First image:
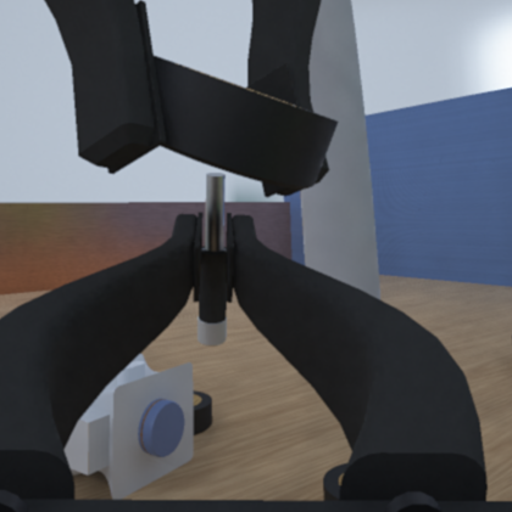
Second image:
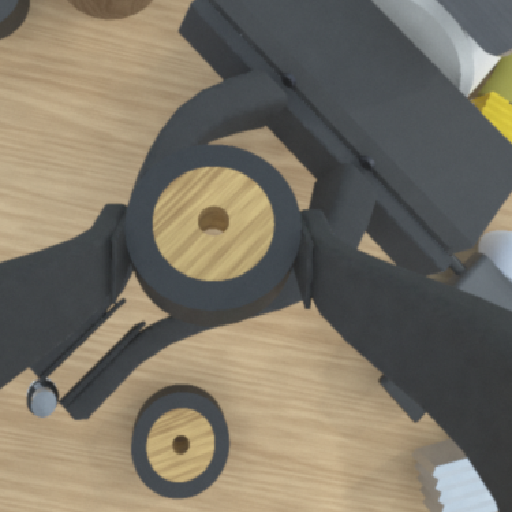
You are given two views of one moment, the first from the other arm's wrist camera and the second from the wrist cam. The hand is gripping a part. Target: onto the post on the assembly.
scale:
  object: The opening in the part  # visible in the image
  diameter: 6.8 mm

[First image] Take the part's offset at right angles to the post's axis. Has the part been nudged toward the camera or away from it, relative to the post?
Toward it
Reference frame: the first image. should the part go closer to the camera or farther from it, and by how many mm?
farther from the camera, 46.7 mm
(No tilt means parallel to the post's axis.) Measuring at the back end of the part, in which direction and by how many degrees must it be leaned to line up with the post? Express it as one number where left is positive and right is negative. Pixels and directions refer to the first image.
+18.2°
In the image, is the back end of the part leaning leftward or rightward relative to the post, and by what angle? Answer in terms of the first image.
Rightward, 18.2°
